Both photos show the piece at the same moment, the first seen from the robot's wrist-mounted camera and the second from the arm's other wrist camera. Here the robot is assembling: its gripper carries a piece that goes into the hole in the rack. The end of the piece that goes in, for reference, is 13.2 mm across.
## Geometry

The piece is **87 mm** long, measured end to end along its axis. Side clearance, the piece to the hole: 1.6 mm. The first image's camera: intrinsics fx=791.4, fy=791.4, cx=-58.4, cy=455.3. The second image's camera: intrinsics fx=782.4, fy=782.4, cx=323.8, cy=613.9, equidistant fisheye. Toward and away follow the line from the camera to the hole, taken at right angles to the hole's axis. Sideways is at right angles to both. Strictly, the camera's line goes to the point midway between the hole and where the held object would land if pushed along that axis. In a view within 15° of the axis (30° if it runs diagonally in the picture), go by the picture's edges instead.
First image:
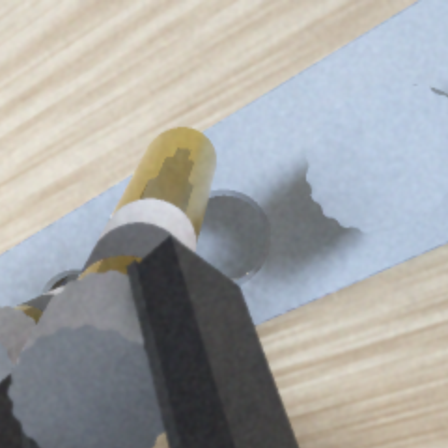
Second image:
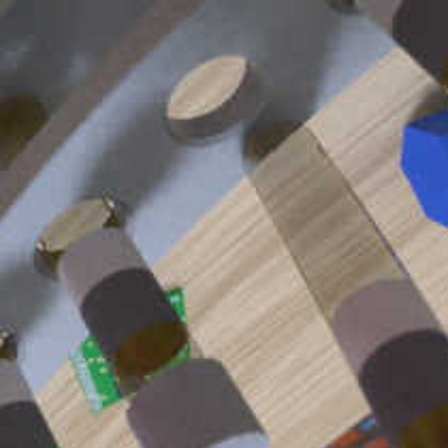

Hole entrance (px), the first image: [218, 241]
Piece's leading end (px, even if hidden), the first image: [179, 163]
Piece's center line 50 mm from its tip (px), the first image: [140, 263]
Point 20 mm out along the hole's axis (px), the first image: [191, 255]
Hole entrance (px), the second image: [219, 102]
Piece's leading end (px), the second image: [278, 150]
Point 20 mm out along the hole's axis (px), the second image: [283, 179]
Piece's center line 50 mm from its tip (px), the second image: [397, 349]
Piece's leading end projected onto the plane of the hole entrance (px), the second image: [269, 141]
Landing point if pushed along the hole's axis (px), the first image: [183, 162]
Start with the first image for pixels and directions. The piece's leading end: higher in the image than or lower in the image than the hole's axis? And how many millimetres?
Higher, 13.8 mm
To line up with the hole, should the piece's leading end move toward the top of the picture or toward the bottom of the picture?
Down
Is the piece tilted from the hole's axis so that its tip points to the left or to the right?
Left
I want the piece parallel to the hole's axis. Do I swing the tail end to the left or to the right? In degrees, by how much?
Left, 10°
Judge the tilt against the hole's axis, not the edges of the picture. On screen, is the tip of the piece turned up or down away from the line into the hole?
up
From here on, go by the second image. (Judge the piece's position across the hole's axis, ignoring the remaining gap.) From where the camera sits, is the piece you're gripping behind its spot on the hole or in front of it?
Behind
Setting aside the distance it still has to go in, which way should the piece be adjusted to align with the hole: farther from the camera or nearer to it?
Nearer
